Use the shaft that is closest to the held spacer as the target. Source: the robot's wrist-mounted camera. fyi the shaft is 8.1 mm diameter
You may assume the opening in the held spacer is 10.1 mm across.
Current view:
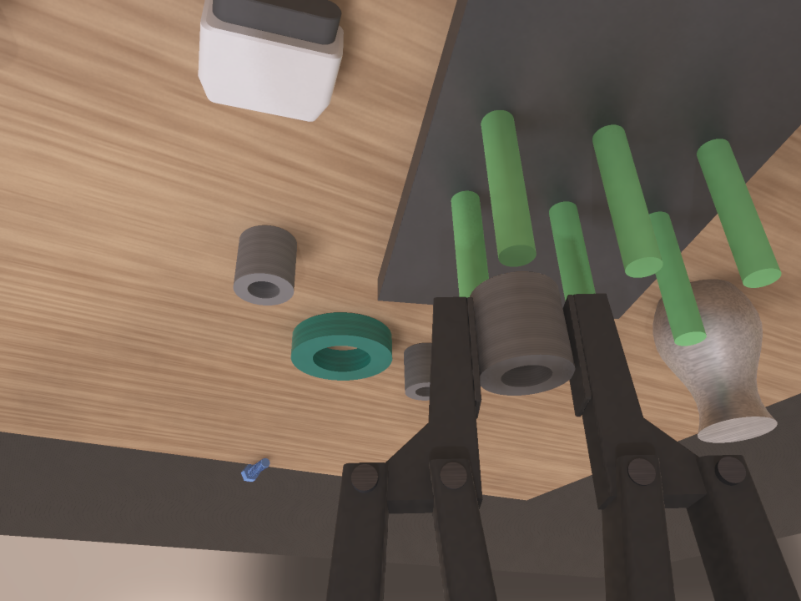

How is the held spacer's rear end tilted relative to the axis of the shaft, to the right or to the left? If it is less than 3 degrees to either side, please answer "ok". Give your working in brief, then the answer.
Leading end at (513, 295)
10 mm back along its center line: (520, 337)
If it were straight, that would be at (519, 337)
The difference has a component of 1.1 px to the right
At about 4.97 px/mm, that's 1.1 / 4.97 = 0.2 mm
Its rear end leans asin(0.2 / 10) = 1° that way, so its leading end points to the left
=> ok
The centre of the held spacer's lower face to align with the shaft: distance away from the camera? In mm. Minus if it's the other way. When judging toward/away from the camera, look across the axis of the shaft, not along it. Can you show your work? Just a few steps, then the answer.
Leading end at (513, 295), shaft at (517, 256)
Gap along the axis ≈ 8.2 mm
Pushed straight on, it lands at (508, 263)
Its miss has a component of 6.5 px further from the camera
Scale that way ≈ 2.6 px/mm
Offset = 6.5 / 2.6 = 2.5 mm
=> -2.5
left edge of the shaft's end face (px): (498, 258)
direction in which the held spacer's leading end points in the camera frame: [-0.05, -0.85, 0.52]
